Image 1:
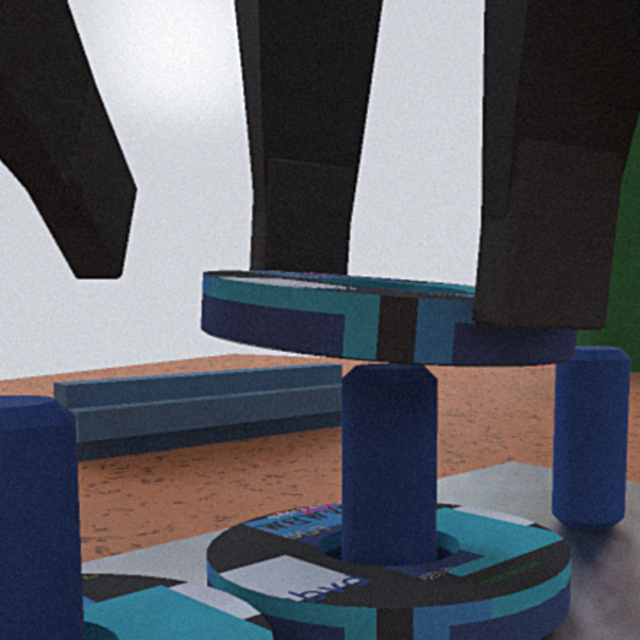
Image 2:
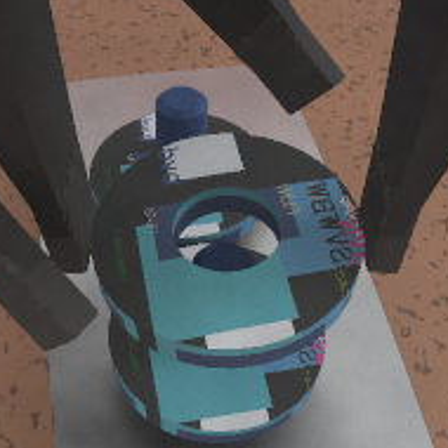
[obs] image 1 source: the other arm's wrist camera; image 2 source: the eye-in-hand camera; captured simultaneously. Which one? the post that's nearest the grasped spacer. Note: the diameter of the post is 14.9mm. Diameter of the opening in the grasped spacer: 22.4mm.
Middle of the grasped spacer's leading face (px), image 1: [388, 339]
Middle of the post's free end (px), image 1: [389, 366]
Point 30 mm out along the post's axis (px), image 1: [390, 166]
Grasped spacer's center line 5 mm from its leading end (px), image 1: [390, 306]
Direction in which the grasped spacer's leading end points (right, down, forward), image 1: [-0.08, 0.98, 0.17]
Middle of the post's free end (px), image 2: [224, 262]
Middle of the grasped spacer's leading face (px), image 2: [227, 251]
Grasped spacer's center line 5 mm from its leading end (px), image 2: [227, 236]
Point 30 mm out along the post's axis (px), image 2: [235, 164]
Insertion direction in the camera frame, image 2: [-0.08, 0.49, 0.87]
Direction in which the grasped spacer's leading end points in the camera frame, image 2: [0.00, 0.46, 0.89]
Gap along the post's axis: 4.1 mm
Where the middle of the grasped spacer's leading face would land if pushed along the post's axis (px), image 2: [226, 262]
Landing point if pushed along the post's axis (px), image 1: [388, 366]
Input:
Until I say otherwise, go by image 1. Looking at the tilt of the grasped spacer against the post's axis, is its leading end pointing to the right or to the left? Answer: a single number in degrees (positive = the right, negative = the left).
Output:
-4
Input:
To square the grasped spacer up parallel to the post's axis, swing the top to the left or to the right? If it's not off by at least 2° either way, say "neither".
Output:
Left
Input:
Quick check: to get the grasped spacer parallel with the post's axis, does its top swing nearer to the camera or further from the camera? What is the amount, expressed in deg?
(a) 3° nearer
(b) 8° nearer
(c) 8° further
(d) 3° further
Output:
d
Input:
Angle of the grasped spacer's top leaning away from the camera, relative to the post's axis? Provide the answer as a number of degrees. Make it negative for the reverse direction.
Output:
-3
